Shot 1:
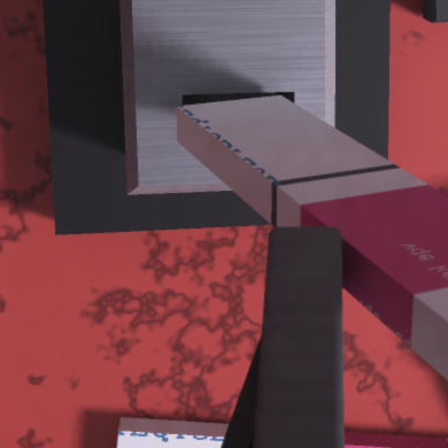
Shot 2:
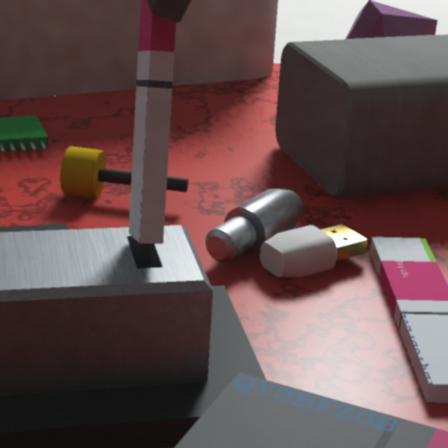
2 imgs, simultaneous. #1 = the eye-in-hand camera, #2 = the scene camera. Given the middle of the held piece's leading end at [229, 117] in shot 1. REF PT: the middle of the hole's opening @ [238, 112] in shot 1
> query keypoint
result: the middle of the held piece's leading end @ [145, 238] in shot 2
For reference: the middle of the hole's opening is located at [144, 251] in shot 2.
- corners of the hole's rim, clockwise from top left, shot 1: [181, 94], [294, 91], [294, 129], [182, 133]
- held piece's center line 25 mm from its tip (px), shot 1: [303, 171]
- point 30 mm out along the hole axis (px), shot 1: [256, 163]
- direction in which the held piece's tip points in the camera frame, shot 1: [-0.45, -0.25, 0.85]
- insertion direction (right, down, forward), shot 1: [-0.16, -0.20, 0.97]
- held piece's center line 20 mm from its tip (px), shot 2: [150, 148]
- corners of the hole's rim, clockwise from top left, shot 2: [126, 236], [151, 235], [163, 267], [136, 268]
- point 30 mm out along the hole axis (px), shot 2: [147, 125]
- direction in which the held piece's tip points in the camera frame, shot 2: [-0.07, 0.99, 0.16]
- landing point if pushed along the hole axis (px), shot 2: [145, 254]
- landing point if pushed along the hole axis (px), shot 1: [228, 112]
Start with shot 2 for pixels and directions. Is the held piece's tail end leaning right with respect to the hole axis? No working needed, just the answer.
yes
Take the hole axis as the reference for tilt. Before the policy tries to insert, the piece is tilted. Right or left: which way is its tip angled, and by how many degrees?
Left, 2 degrees
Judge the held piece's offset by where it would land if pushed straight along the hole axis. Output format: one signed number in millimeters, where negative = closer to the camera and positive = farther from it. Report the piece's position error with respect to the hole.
-1.6
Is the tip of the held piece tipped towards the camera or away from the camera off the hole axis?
towards
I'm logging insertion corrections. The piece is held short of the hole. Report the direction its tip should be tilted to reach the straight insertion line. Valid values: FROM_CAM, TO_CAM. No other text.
FROM_CAM
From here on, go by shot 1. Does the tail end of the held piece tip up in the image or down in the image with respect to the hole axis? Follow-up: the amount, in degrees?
5° down
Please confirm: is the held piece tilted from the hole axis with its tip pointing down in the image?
no
